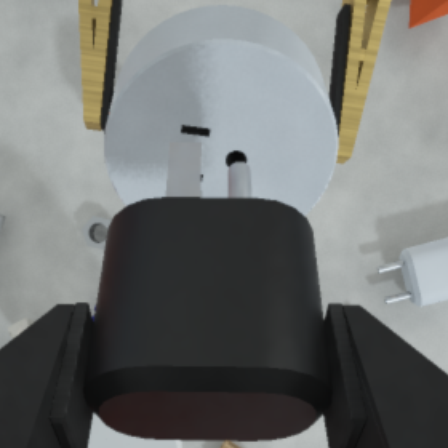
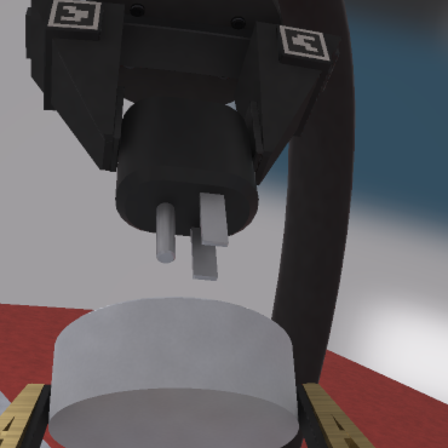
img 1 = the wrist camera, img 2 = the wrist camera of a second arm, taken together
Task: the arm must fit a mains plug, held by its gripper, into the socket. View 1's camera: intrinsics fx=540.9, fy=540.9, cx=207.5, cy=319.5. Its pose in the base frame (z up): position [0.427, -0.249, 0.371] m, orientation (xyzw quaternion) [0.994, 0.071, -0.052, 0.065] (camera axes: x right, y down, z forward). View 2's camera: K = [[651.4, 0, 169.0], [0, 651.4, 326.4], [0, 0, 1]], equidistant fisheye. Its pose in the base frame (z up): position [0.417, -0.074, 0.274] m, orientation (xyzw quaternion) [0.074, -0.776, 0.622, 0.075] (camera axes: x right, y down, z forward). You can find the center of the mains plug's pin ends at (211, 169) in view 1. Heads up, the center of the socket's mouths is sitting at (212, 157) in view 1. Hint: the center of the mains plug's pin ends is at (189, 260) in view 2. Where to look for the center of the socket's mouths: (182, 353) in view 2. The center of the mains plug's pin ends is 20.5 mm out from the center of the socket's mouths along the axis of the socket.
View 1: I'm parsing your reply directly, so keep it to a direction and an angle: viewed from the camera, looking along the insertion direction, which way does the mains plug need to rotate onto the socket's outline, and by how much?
clockwise 8°

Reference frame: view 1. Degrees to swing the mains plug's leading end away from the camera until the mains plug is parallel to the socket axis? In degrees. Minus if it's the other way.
9

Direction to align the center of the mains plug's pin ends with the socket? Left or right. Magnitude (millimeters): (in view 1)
0 mm

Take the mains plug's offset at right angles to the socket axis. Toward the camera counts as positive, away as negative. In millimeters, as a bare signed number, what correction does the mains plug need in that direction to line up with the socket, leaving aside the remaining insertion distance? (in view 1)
-10
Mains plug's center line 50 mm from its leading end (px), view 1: (207, 386)
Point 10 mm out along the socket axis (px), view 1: (213, 180)
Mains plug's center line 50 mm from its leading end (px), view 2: (184, 137)
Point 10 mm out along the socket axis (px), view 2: (181, 316)
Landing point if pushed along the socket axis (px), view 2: (191, 335)
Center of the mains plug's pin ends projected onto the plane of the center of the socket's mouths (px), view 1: (211, 119)
